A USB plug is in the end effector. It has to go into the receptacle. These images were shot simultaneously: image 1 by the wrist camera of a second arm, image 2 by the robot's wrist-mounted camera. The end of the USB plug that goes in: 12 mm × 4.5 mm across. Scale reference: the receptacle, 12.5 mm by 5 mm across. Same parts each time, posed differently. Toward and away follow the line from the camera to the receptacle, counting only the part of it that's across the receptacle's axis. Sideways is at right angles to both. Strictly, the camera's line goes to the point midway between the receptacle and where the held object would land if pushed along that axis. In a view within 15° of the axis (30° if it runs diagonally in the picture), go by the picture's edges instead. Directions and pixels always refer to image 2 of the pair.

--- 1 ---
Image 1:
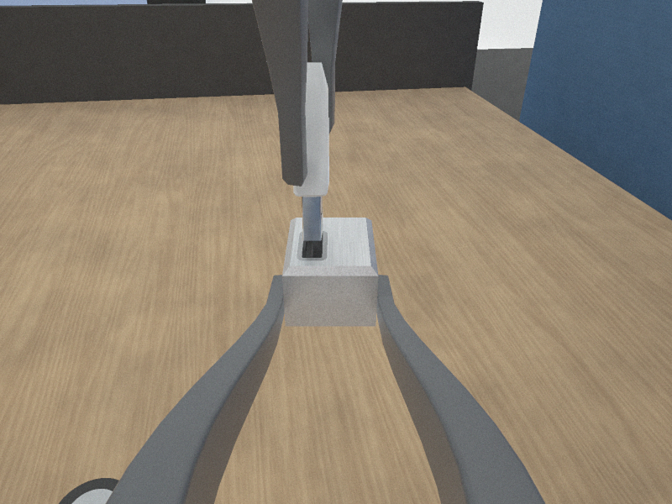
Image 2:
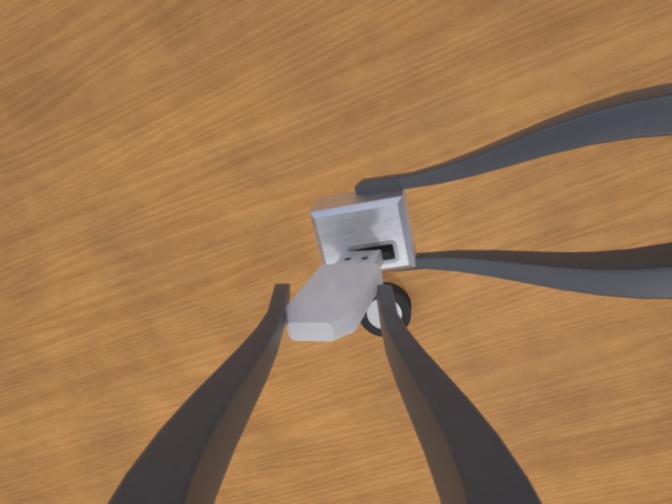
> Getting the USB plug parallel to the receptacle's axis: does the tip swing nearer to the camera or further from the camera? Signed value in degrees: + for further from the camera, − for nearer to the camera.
5

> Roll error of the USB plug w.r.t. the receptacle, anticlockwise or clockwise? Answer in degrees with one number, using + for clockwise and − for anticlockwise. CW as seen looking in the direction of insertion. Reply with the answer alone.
1

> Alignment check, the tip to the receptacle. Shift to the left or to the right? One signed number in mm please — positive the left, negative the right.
-2.8

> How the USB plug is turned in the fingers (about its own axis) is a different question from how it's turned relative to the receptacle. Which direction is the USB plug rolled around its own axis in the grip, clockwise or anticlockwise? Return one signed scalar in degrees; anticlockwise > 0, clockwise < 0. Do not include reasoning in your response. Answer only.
13

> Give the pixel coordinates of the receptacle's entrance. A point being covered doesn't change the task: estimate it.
[373, 254]

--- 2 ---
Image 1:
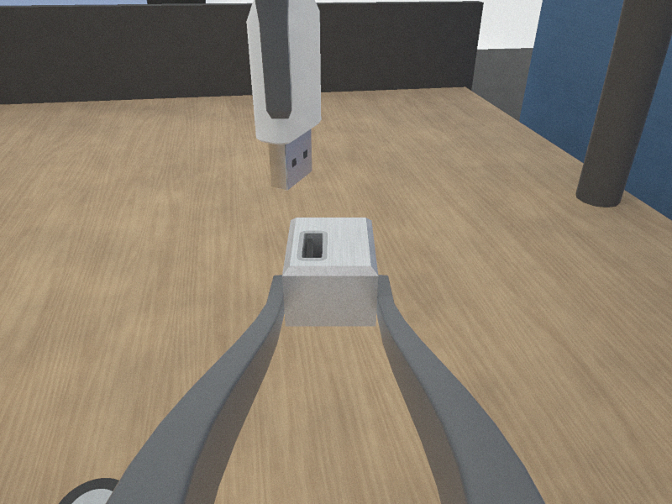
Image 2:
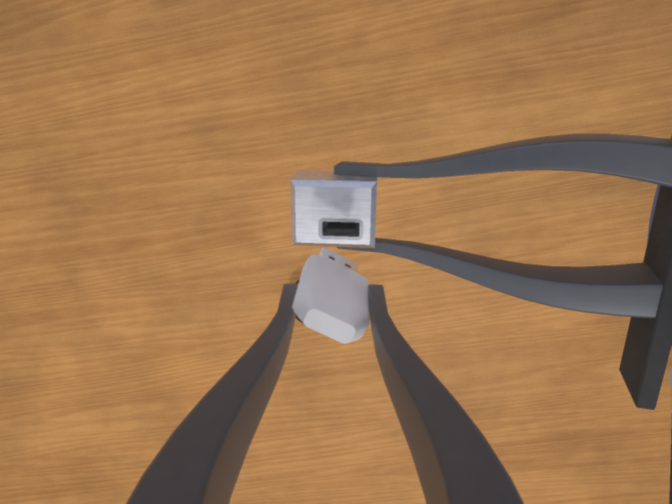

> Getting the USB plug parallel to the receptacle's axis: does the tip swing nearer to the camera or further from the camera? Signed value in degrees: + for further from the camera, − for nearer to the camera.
0

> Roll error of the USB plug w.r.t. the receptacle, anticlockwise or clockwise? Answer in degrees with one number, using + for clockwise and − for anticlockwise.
26

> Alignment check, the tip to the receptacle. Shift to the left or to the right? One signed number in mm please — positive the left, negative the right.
0.9

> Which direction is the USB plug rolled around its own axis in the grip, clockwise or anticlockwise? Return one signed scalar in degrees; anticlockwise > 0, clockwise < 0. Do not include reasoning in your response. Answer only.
-26

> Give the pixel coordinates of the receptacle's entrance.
[340, 229]

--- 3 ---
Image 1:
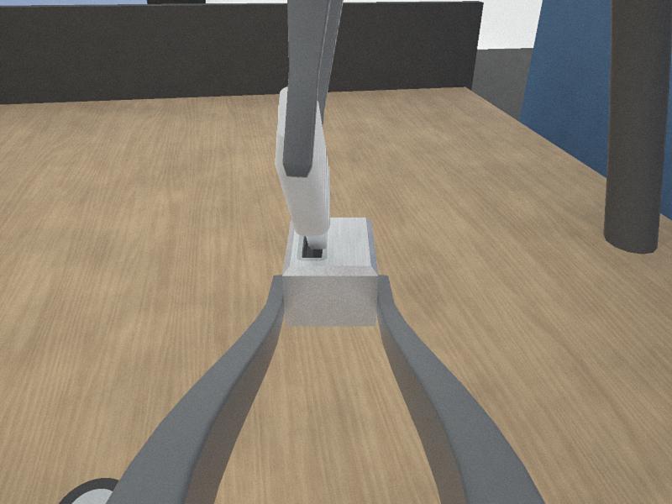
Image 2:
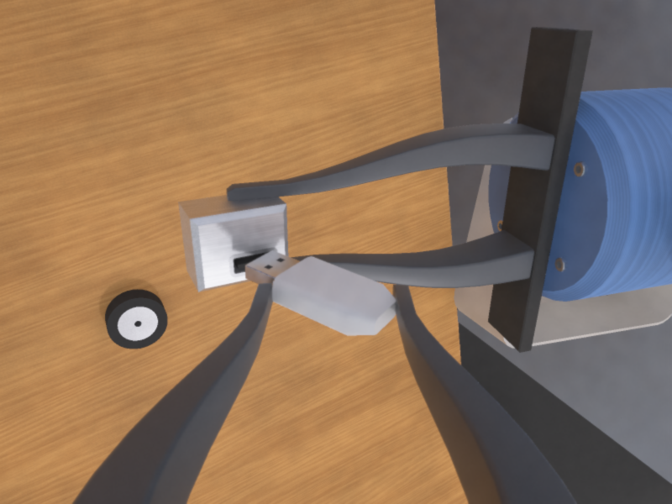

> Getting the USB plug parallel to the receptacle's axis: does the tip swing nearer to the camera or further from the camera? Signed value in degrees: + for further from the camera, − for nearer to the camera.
21

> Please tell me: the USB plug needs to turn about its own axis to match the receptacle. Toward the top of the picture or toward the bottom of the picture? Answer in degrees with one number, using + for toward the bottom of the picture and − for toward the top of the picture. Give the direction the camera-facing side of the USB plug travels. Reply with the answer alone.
1

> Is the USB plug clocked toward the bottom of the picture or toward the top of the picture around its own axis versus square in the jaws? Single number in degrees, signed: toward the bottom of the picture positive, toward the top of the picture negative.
-7

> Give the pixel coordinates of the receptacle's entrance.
[254, 262]

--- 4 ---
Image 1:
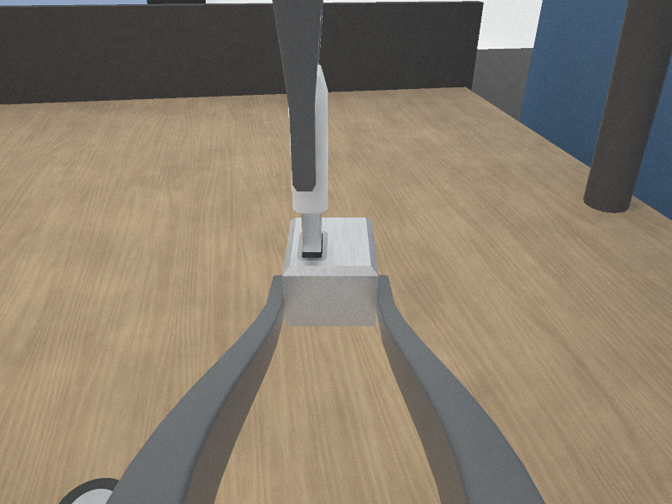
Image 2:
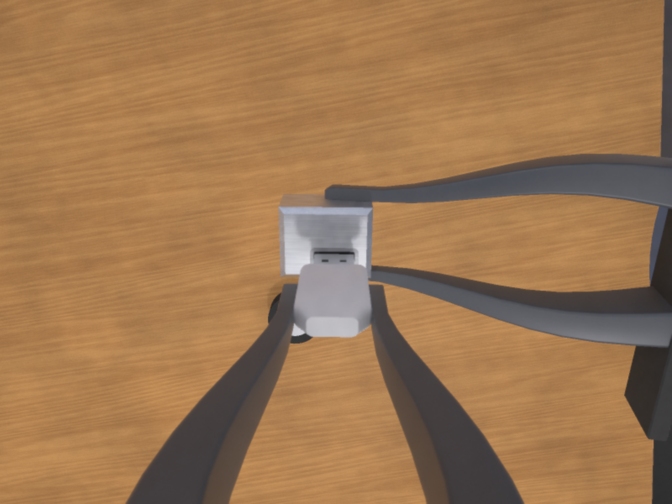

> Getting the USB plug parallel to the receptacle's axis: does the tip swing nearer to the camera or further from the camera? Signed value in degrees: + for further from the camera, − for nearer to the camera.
0

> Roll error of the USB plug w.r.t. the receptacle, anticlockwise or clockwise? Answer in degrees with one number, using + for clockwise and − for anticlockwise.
0

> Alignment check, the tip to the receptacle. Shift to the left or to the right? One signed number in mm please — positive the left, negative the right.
0.0

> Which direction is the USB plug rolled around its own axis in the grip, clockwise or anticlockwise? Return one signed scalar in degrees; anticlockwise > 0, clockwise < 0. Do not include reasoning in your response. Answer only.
0

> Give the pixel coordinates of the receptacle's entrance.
[334, 259]

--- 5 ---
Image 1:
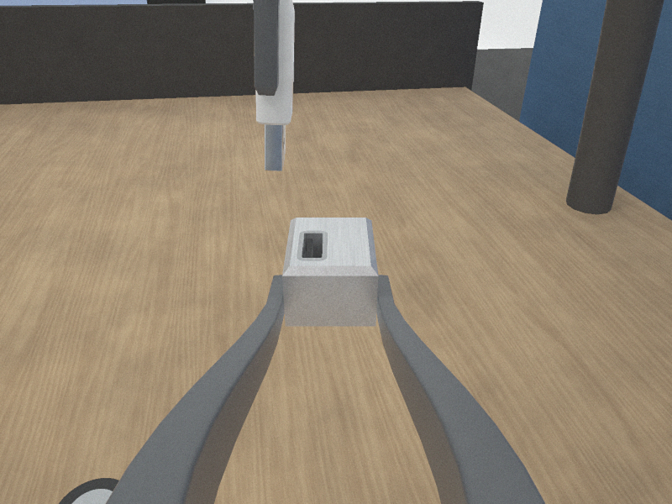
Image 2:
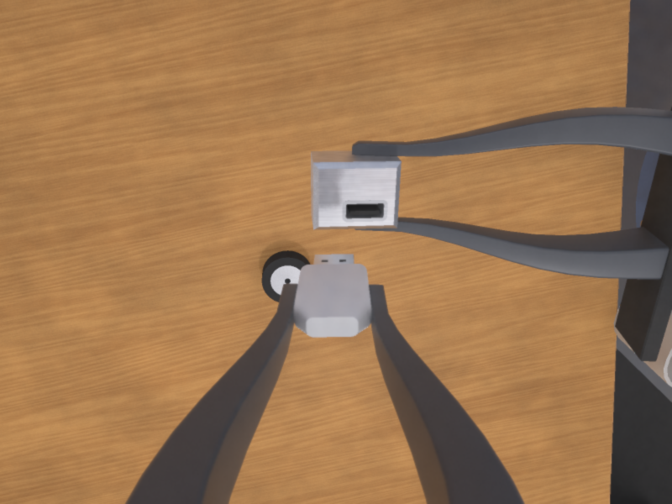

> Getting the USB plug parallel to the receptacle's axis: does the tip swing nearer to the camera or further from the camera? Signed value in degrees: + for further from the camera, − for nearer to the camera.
-5

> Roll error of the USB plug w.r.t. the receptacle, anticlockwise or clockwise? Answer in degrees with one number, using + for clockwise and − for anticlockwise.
-2

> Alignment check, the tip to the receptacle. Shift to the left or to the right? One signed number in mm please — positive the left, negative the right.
-13.9

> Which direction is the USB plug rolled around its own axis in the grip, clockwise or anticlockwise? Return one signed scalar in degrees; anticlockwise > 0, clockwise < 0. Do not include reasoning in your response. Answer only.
2

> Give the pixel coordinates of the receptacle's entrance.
[364, 211]

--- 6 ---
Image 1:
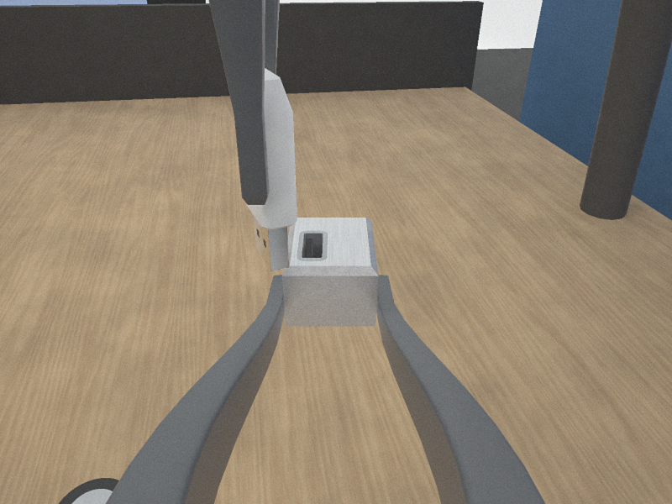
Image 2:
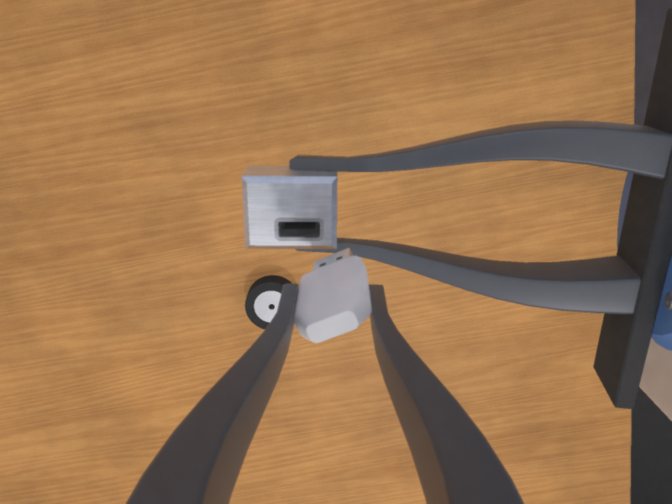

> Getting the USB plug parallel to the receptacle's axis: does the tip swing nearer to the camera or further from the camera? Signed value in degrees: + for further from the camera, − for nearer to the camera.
0

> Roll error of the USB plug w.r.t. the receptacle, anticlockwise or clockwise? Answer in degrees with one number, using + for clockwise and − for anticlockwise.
-23

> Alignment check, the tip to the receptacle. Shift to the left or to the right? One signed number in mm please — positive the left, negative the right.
11.1

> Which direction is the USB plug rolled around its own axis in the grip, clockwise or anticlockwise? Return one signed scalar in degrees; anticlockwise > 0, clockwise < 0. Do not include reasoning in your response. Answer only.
23

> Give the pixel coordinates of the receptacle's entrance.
[299, 229]
